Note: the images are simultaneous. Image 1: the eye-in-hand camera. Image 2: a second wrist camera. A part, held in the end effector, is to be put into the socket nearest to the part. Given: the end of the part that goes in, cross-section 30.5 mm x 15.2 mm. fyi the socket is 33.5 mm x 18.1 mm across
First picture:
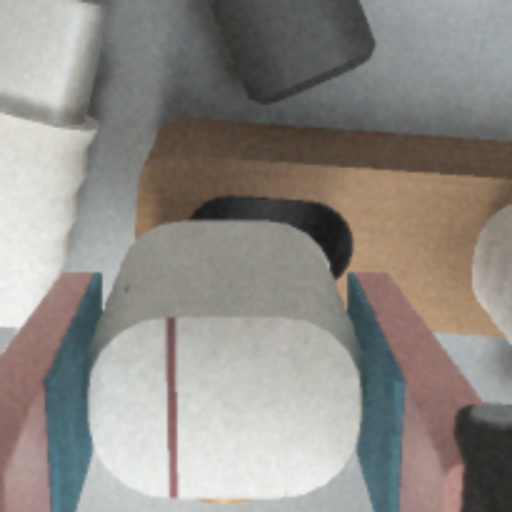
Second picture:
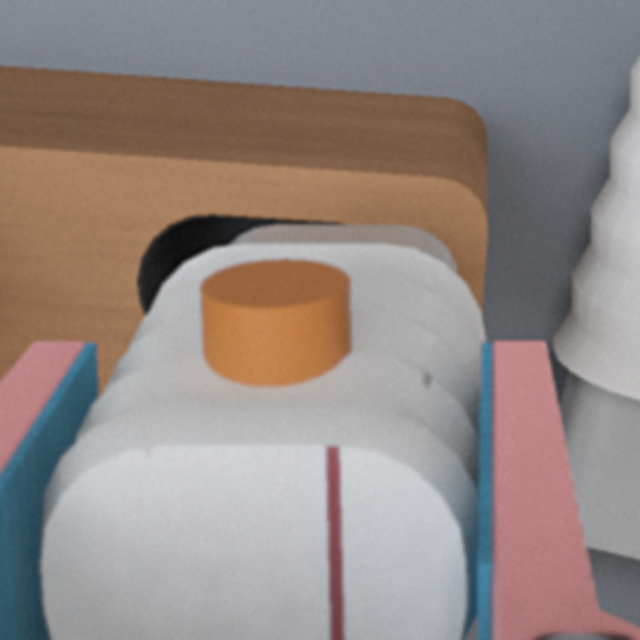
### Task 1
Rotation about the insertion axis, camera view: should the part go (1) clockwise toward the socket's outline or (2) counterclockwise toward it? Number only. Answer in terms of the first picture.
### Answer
1

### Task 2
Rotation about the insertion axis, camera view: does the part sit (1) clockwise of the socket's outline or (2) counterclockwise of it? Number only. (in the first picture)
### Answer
2

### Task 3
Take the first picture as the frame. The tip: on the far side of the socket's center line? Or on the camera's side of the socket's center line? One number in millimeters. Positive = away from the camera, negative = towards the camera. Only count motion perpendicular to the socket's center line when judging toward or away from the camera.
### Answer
1

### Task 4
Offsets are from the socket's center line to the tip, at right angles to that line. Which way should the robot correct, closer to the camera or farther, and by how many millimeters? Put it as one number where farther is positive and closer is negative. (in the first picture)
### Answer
-1 mm

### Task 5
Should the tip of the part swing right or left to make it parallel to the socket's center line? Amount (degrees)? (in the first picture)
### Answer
0 deg

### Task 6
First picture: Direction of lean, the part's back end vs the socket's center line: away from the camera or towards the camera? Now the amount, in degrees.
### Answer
Towards, 1 deg

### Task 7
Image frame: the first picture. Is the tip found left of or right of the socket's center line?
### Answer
Left

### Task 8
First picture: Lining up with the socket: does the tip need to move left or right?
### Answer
Right
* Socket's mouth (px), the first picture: [268, 244]
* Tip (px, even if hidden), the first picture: [224, 257]
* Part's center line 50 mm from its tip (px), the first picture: [224, 343]
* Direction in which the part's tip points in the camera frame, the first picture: [0.00, -0.25, 0.97]
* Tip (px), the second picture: [338, 279]
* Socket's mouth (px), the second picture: [271, 290]
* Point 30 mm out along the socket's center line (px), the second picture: [235, 377]
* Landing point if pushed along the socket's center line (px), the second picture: [340, 274]
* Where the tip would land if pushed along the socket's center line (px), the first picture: [224, 254]
